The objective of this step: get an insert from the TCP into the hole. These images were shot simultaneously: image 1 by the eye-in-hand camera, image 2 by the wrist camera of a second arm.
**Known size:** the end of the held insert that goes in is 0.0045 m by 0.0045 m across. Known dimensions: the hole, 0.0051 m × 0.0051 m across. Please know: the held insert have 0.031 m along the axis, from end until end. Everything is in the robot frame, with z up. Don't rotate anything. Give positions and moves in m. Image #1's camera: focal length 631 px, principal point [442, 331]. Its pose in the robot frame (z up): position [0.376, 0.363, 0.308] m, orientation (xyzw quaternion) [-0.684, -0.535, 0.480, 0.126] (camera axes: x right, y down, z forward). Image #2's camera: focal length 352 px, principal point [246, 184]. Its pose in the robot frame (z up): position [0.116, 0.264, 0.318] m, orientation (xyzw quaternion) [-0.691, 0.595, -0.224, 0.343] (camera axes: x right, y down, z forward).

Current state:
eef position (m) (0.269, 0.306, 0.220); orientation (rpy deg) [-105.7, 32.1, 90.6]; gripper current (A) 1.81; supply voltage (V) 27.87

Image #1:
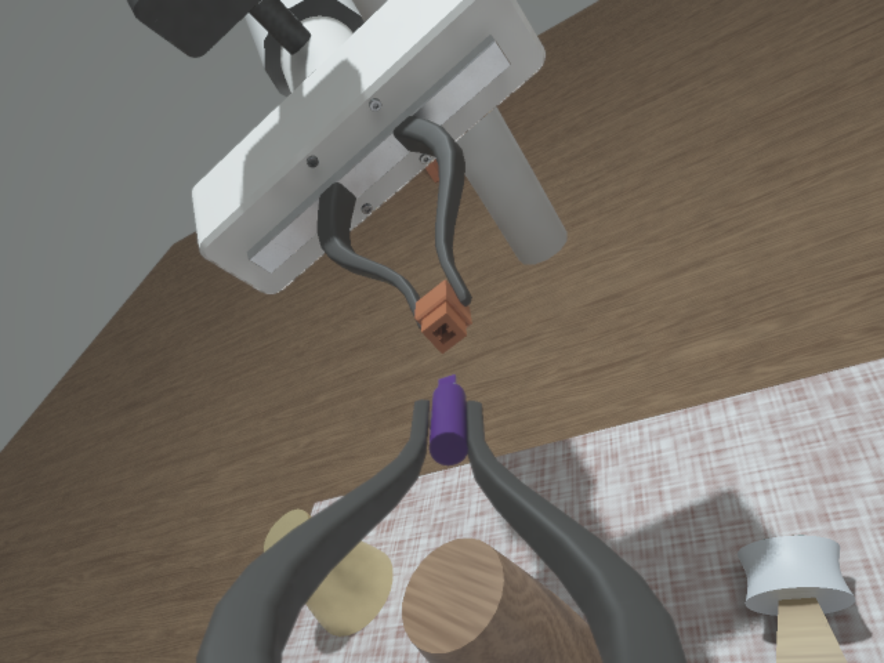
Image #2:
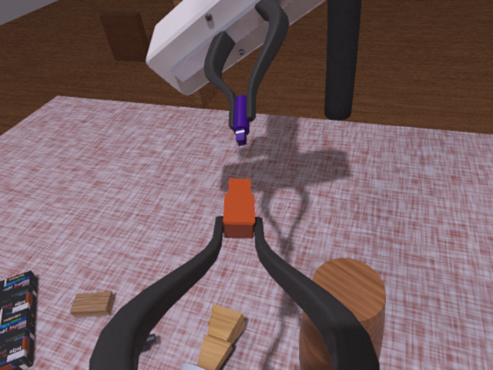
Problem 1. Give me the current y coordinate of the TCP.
0.306 m
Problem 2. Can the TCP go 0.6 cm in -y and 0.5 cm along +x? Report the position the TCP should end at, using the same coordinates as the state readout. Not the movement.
(0.274, 0.300, 0.220)
